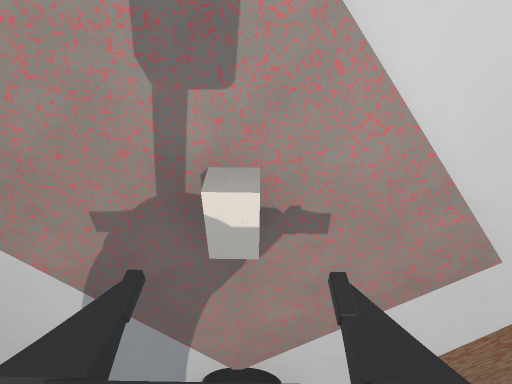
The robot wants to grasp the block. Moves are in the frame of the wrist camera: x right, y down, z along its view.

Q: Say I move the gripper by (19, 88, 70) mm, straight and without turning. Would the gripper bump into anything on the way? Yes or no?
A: No
